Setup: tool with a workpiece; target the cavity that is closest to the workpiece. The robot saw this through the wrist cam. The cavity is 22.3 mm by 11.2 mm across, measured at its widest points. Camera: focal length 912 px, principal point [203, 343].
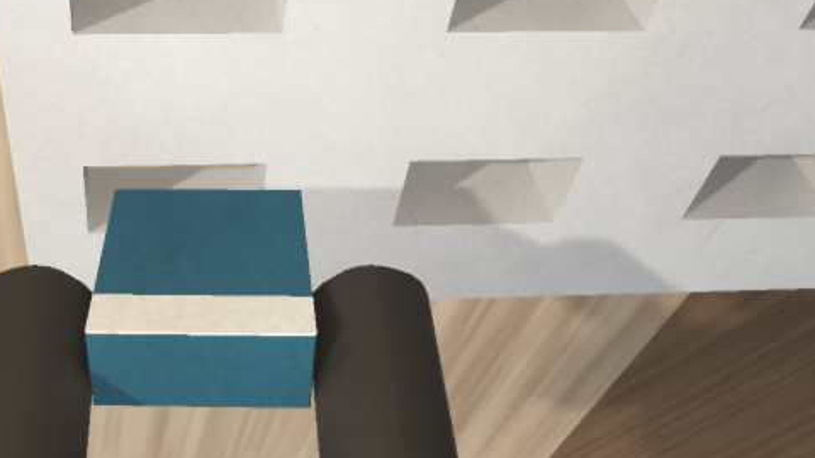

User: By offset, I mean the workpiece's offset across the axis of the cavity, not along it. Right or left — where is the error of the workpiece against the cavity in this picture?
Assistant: Right
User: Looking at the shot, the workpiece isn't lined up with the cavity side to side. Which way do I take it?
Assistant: Left
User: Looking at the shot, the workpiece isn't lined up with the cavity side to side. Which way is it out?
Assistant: Right
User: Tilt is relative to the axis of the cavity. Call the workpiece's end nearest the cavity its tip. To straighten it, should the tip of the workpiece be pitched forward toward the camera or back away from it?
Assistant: The tip should be pitched forward toward the camera.
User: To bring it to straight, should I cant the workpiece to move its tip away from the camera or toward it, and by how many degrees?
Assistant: Tip toward the camera, 13°
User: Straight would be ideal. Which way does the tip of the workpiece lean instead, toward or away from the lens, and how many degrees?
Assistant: Away from the lens, 13°
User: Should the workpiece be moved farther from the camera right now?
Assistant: Yes
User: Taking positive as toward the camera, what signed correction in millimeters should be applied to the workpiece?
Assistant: -8.7 mm
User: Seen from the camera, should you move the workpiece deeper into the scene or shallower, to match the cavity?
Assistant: Deeper
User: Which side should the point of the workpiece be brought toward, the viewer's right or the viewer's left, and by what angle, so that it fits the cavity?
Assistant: The viewer's left, 5°
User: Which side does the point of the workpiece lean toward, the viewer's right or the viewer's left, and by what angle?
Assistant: The viewer's right, 5°
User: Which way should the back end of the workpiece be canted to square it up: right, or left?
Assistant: It should be canted right.
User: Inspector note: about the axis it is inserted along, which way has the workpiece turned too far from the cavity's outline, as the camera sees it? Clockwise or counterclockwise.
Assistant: counterclockwise
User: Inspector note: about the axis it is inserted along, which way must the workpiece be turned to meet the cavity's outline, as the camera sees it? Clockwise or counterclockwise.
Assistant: clockwise
